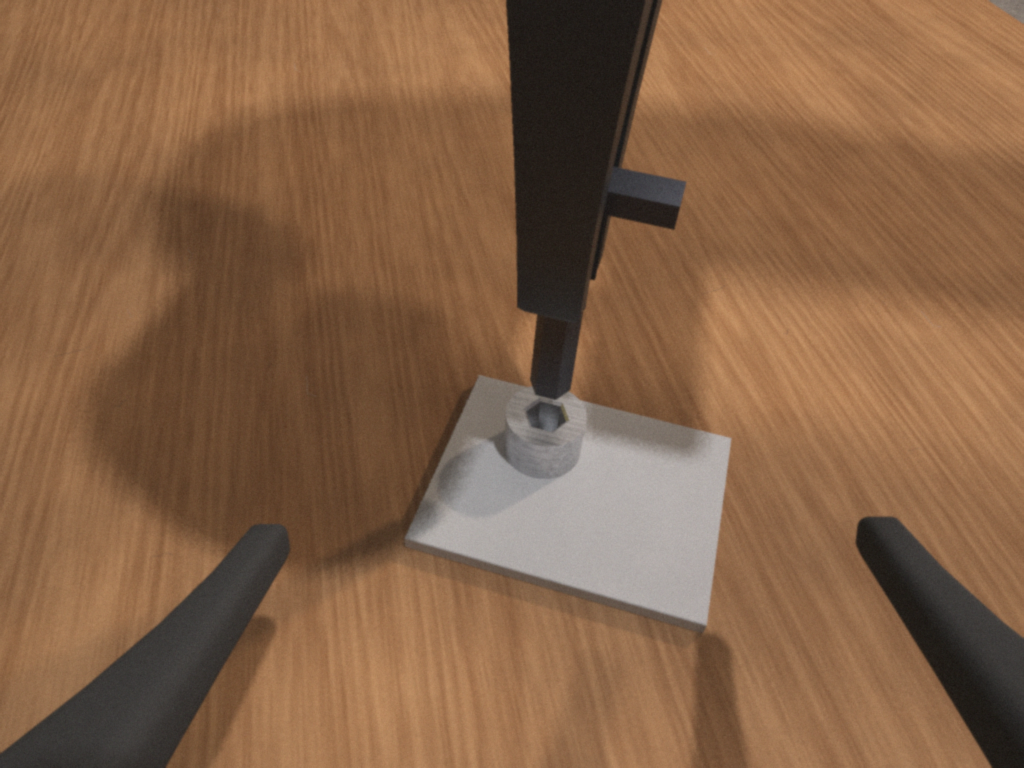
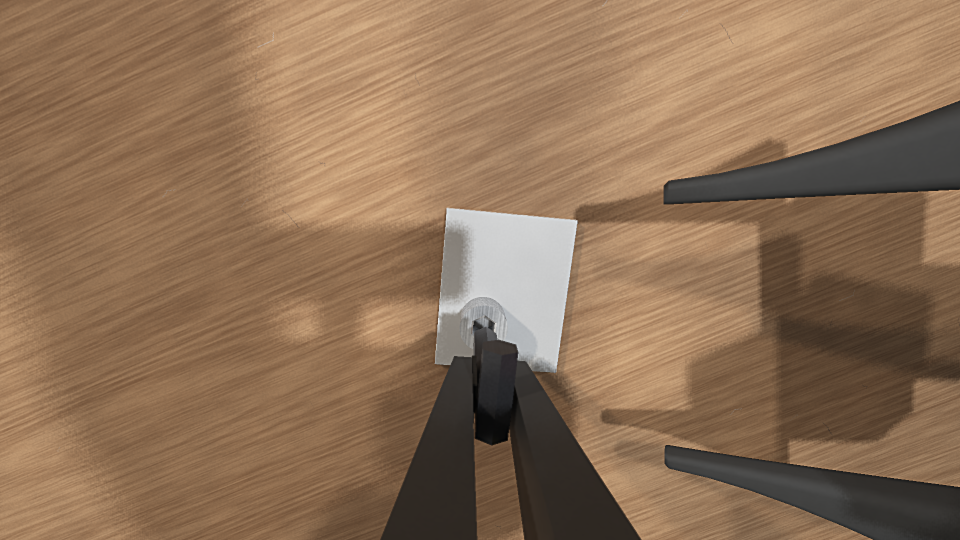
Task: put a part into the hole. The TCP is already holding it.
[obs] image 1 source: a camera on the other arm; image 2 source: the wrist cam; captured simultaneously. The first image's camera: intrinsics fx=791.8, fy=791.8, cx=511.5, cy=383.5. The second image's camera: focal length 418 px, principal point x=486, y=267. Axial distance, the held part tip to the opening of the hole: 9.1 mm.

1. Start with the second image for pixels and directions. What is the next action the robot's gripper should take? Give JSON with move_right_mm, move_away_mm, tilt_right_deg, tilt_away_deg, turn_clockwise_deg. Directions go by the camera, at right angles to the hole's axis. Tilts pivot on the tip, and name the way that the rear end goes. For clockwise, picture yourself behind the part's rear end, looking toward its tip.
{"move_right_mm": -0.1, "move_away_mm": 0.0, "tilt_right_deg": 0, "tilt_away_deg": 0, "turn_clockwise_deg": 0}
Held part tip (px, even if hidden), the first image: x=549, y=386
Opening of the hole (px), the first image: x=546, y=414
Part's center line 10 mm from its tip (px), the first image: x=554, y=352
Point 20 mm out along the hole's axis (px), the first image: x=554, y=349
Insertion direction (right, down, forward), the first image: [-0.05, 0.68, 0.73]
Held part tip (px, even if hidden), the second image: x=484, y=338
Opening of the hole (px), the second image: x=483, y=328
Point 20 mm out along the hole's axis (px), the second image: x=485, y=350
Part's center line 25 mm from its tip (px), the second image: x=487, y=369
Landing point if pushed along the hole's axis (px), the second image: x=483, y=328
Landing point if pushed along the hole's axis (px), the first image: x=546, y=414
